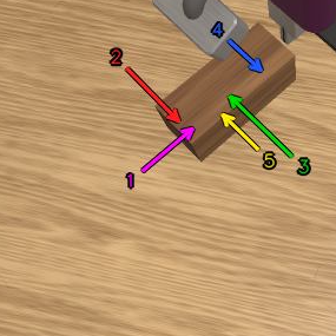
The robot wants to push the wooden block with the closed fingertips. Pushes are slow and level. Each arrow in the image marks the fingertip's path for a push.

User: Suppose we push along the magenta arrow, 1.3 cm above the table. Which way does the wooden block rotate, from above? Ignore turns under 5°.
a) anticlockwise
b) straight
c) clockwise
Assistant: b
